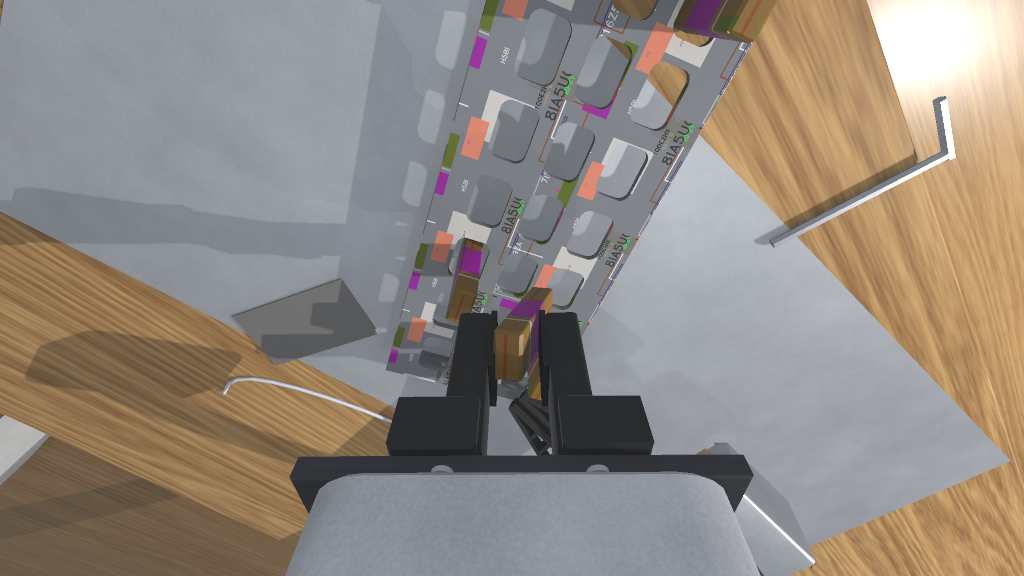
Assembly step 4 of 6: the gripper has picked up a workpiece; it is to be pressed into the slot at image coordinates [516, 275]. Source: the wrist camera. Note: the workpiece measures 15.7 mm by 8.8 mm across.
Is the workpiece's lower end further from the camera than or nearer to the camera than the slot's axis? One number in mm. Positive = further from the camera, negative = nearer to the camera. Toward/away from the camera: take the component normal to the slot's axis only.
-3.0

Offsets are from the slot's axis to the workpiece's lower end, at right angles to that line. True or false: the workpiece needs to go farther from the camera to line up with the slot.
True

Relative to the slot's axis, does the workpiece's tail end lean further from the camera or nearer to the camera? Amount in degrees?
20° nearer

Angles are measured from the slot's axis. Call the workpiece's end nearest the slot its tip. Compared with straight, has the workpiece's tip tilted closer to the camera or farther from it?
Farther from the camera.

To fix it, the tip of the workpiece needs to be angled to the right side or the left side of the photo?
It needs to be angled to the left side.

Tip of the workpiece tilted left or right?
Right

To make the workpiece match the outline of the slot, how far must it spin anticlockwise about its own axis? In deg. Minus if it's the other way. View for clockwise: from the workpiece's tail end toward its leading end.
-21

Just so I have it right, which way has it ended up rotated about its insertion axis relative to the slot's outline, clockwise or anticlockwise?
Anticlockwise
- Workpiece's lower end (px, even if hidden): x=541, y=305
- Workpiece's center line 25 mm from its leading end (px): x=528, y=324
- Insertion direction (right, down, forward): [0.00, -0.55, 0.84]
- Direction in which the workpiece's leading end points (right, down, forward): [0.25, -0.23, 0.94]

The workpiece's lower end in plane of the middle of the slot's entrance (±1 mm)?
No
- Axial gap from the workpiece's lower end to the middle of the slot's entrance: 29.3 mm
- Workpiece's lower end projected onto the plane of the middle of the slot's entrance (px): x=538, y=269
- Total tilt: 24°
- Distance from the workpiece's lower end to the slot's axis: 10.7 mm
